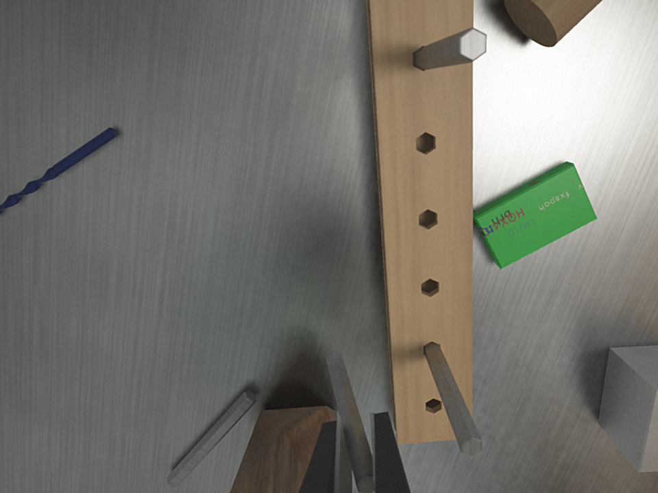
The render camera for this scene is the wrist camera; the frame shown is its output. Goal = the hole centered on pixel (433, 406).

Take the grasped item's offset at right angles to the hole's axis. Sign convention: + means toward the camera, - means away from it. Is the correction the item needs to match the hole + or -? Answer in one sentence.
The correction is -.
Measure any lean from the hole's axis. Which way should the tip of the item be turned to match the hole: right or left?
Right
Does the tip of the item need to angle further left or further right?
Further right
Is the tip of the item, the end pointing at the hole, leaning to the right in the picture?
No
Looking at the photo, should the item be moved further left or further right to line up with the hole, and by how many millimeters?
Further right, 30.6 mm
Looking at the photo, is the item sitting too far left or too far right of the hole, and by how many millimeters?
Too far left, 30.6 mm
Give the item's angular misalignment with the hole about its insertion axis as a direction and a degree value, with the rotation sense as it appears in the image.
anticlockwise 9 deg
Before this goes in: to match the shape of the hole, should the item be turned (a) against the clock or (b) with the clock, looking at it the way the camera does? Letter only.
b
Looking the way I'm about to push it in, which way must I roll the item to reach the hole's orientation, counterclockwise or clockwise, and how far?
Clockwise, 9°.
